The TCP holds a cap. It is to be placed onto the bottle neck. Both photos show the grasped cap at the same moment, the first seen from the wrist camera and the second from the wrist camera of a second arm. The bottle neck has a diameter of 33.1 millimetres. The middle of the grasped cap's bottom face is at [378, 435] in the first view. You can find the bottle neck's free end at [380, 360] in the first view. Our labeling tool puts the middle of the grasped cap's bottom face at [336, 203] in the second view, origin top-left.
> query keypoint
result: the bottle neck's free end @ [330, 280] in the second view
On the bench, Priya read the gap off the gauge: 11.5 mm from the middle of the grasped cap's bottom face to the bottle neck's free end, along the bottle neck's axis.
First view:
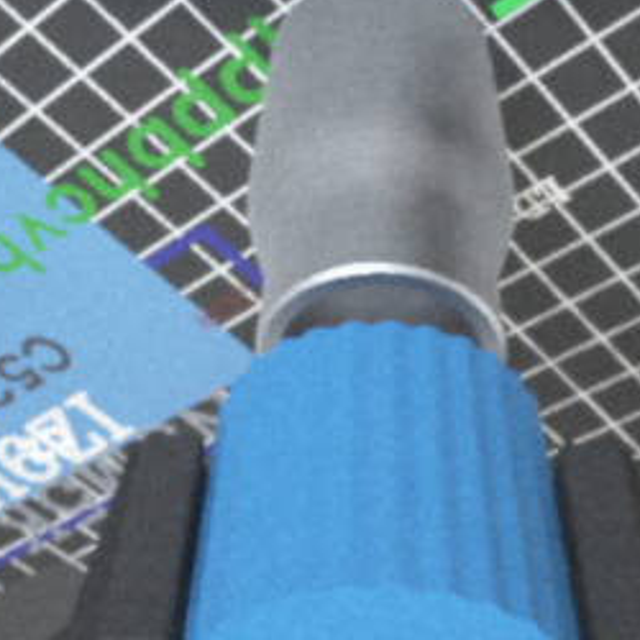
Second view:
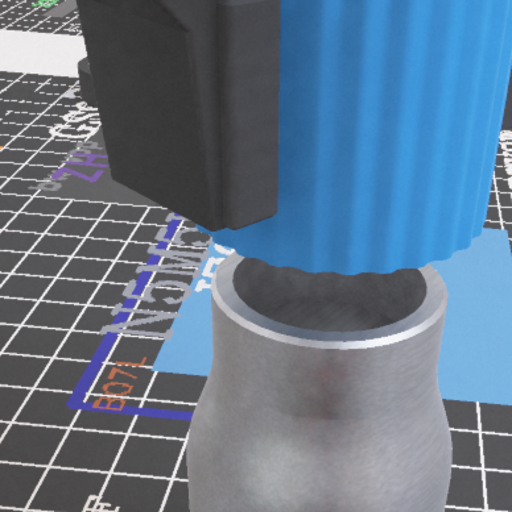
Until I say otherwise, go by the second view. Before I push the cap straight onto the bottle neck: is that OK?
Yes. It's lined up and straight, so guide it straight on.
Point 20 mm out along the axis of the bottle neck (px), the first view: [380, 501]
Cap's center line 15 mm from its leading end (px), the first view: [379, 556]
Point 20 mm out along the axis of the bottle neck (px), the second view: [338, 140]
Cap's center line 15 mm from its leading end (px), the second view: [343, 87]
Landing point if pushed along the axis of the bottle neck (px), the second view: [331, 280]
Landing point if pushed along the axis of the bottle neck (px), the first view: [378, 359]
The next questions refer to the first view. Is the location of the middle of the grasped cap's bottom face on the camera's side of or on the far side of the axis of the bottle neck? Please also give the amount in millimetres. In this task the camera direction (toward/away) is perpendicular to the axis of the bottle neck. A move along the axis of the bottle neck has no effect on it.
0.1 mm to the camera's side
